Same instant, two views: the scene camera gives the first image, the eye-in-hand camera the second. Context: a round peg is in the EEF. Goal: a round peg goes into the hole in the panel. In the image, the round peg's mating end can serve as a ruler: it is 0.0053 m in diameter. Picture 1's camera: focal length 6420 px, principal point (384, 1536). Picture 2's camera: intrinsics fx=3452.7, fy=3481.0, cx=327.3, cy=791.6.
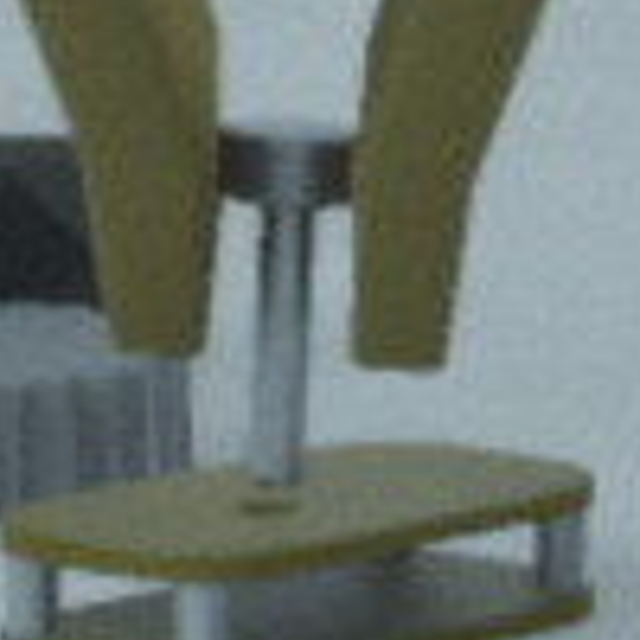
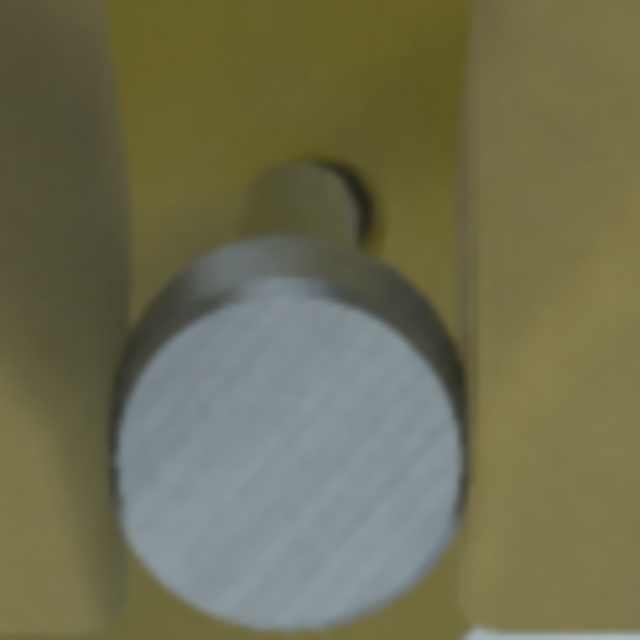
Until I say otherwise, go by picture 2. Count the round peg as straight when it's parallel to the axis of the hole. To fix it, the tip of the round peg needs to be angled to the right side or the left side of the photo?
It needs to be angled to the left side.

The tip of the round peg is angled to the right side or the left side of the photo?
It is angled to the right side.

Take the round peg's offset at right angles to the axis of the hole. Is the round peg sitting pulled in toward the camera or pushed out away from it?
Pulled in toward the camera, 1.2 mm.

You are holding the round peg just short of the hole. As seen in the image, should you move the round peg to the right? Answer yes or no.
Yes
